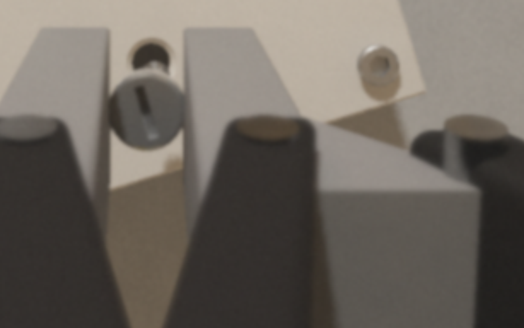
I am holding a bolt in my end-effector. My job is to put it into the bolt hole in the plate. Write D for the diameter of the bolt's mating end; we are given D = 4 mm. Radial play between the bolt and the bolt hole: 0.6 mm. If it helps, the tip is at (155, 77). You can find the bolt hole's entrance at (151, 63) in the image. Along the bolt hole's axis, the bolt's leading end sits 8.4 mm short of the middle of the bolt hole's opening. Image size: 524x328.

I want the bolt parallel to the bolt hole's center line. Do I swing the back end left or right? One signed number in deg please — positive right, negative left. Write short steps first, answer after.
Tip at (155, 77)
30 mm back along its center line: (147, 108)
If it were straight, that would be at (171, 109)
The difference has a component of 24.1 px left
At about 10.1 px/mm, that's 24.1 / 10.1 = 2.4 mm
Its back end leans asin(2.4 / 30) = 5° that way, so its tip points right
Answer: 5
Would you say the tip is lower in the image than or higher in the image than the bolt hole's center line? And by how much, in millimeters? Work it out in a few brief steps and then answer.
Tip at (155, 77), bolt hole at (151, 63)
Gap along the axis ≈ 8.4 mm
Pushed straight in, it lands at (152, 70)
Its miss has a component of 7.1 px down in the image
Scale that way ≈ 7.66 px/mm
Offset = 7.1 / 7.66 = 0.9 mm
Answer: 0.9 mm lower
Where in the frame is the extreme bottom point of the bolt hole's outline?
(151, 83)
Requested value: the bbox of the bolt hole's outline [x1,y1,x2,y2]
[132, 43, 171, 83]
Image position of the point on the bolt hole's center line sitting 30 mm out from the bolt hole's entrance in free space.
(165, 90)
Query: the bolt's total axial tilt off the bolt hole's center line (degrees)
5
